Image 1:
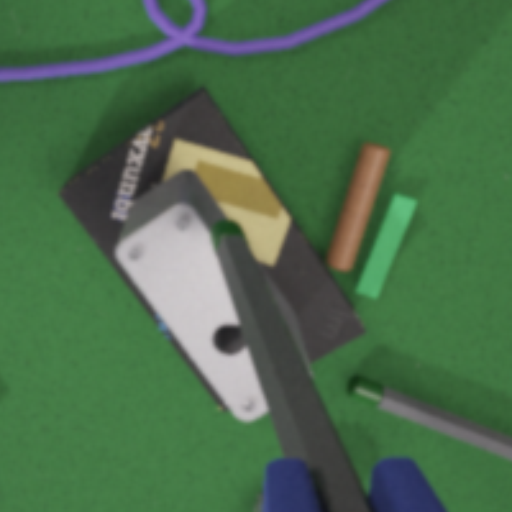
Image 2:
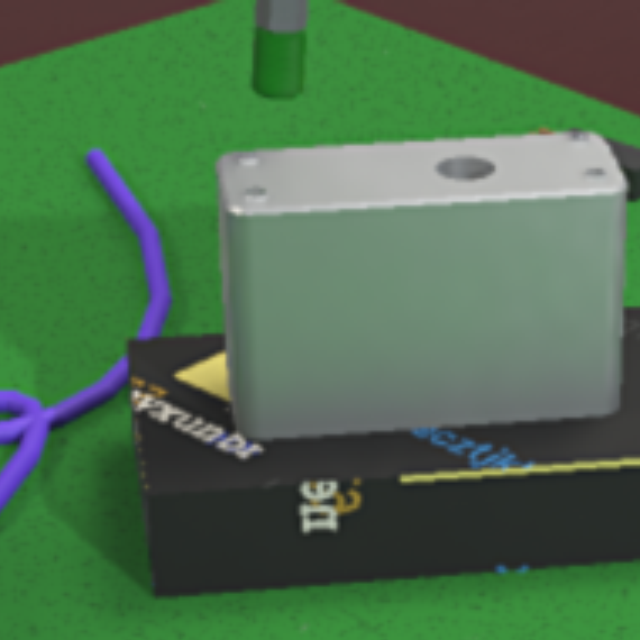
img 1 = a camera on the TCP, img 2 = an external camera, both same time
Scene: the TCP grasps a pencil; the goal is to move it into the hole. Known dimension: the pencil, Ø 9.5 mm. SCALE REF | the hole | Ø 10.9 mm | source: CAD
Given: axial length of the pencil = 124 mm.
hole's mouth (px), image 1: x=229, y=339
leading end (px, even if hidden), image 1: x=225, y=233
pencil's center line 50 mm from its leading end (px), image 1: x=261, y=320
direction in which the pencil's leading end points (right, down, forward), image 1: [-0.04, -0.32, 0.95]
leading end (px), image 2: x=277, y=93
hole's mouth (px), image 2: x=465, y=168
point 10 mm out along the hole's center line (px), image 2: x=465, y=114
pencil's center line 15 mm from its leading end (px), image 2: x=281, y=10
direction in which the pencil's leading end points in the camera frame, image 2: [-0.09, 0.86, 0.49]
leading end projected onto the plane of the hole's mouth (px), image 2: x=278, y=137
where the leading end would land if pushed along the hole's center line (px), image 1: x=224, y=223
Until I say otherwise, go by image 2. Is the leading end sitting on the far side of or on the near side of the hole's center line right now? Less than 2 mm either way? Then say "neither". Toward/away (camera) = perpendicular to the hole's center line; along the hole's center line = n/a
far side
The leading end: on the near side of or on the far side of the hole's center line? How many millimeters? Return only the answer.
far side, 15.2 mm
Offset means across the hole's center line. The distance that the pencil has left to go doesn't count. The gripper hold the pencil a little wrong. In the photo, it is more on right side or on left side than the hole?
Left side
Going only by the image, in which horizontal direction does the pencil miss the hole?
Leftward
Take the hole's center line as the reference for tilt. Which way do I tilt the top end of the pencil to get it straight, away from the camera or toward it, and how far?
Toward the camera, 5 degrees
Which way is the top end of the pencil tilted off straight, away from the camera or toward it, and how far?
Away from the camera, 5 degrees
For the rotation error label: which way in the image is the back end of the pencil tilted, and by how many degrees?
Right, 5°
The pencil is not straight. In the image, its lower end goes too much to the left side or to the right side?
left
